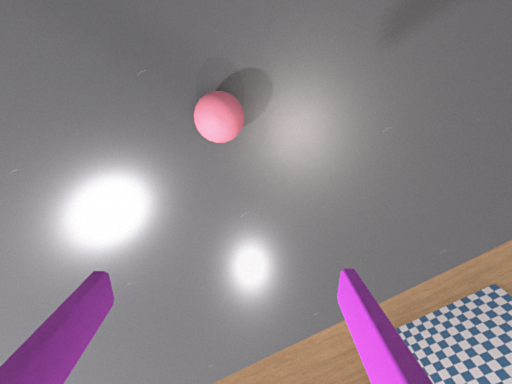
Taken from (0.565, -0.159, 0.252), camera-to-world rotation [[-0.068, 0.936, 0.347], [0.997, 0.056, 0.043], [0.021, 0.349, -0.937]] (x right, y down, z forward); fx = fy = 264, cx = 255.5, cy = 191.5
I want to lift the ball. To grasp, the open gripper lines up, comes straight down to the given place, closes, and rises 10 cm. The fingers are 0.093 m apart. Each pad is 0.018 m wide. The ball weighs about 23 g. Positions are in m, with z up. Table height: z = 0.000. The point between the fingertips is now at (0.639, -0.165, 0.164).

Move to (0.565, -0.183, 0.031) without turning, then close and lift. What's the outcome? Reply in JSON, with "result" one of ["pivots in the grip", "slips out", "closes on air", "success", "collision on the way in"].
{"result": "slips out"}

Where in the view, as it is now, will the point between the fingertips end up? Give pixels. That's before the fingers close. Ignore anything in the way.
(219, 91)

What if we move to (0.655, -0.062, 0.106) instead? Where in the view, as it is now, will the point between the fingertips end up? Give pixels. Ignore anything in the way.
(391, 252)

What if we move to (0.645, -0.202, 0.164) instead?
(134, 292)

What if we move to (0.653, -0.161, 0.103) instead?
(239, 239)

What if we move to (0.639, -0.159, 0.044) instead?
(244, 188)

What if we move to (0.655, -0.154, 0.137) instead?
(249, 276)

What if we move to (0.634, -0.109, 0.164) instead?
(362, 279)

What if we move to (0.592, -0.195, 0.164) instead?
(140, 170)

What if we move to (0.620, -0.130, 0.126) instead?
(298, 210)
